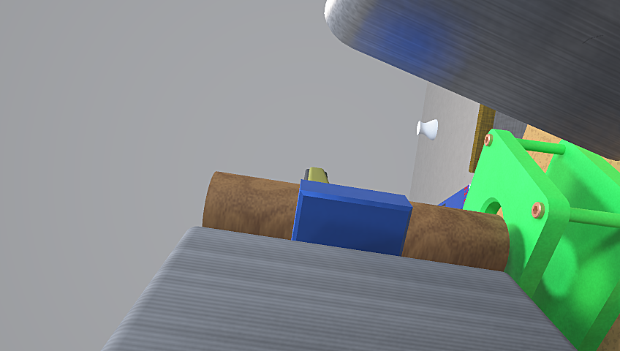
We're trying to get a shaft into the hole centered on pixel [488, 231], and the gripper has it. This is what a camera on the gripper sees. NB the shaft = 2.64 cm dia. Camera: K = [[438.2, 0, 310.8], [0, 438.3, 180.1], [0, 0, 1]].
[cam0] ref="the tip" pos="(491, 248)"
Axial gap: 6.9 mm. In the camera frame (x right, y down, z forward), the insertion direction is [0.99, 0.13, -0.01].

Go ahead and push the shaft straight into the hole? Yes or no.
No. Tilt the shaft's tail end 3 degrees away from the camera, pivoting on its tip. Shift the shaft 6.8 mm up in the image and 22.0 mm away from the camera. Then push it straight in.
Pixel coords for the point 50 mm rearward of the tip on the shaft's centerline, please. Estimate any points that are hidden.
(365, 229)
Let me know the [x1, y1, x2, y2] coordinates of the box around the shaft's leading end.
[476, 214, 509, 282]
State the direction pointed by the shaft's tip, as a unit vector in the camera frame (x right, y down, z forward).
[0.99, 0.15, 0.04]
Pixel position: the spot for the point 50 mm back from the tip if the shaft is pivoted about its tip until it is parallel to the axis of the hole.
(363, 231)
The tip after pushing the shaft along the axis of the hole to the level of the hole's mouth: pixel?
(509, 250)
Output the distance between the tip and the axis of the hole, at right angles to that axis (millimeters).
23.1 mm
